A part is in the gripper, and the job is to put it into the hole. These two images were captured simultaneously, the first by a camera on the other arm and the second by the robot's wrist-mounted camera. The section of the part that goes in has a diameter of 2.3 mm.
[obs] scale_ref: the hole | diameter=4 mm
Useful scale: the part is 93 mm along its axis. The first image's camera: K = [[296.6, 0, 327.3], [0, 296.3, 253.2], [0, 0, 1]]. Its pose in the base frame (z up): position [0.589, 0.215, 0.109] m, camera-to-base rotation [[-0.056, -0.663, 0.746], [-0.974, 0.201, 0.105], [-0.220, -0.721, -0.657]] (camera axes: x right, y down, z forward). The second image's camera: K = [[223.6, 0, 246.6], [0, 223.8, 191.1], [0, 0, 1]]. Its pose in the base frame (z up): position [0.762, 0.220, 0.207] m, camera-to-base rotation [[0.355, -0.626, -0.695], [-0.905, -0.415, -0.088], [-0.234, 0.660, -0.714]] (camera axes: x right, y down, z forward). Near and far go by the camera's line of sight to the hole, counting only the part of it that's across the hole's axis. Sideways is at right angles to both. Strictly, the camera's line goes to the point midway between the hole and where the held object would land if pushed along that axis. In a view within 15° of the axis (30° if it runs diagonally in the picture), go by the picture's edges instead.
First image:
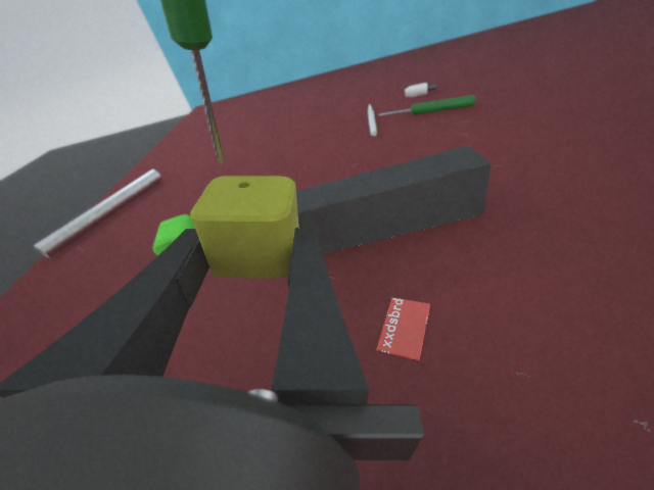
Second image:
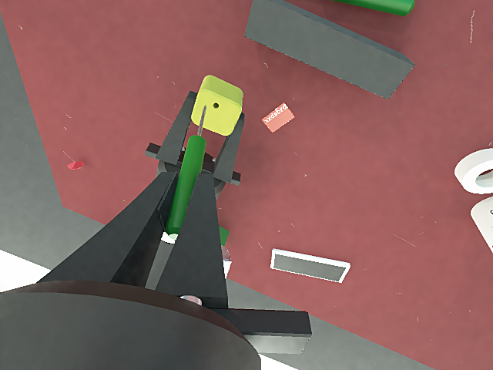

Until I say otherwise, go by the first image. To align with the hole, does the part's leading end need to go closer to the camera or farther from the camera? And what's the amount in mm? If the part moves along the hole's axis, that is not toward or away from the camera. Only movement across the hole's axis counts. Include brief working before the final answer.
The first image: tip at (221, 165), hole at (244, 184)
The second image: tip at (205, 104), hole at (215, 105)
Let g be the gap along the axis, d the offset away from the first image's camera, and s the offset to the right in the first image
s ≈ -5.8 mm
In the first image it looks 7.2 mm out along the axis: 0.89 g + 0.45 d + 0.01 s = 7.2
In the second image it looks 1.3 mm out along the axis: 0.46 g - 0.86 d - 0.22 s = 1.3
Solving: g = 6.4 mm, d = 3.4 mm
Answer: closer, 3.4 mm

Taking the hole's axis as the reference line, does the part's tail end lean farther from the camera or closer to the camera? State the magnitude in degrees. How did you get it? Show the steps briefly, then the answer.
Tip at (221, 165)
30 mm back along its center line: (198, 64)
If it were straight, that would be at (196, 61)
The difference has a component of 2.3 px closer to the camera
At about 0.61 px/mm, that's 2.3 / 0.61 = 3.8 mm
Its tail end leans asin(3.8 / 30) = 7° that way, so its tip points farther from the camera
Answer: closer, 7 degrees

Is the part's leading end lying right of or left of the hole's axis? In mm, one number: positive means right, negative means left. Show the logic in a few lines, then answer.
Tip at (221, 165), hole at (244, 184)
Gap along the axis ≈ 6.4 mm
Pushed straight in, it lands at (226, 182)
Its miss has a component of 17.0 px left
Scale that way ≈ 2.93 px/mm
Offset = 17.0 / 2.93 = 5.8 mm
Answer: -5.8

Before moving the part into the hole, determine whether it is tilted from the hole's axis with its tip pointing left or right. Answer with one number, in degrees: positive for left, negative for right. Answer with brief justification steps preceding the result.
Tip at (221, 165)
30 mm back along its center line: (198, 64)
If it were straight, that would be at (196, 61)
The difference has a component of 1.8 px right
At about 3.92 px/mm, that's 1.8 / 3.92 = 0.5 mm
Its tail end leans asin(0.5 / 30) = 1° that way, so its tip points left
Answer: 1

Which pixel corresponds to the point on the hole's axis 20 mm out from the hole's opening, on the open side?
(231, 125)

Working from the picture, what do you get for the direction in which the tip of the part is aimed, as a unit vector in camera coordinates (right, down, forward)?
[-0.05, 0.67, 0.74]

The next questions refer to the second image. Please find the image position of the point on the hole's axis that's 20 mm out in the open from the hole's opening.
(212, 120)

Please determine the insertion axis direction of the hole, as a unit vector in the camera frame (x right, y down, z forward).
[0.03, -0.73, 0.68]

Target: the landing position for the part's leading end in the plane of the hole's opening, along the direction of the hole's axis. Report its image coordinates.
(207, 100)

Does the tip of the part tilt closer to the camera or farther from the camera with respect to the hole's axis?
closer

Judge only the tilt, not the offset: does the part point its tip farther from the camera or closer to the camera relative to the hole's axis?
closer
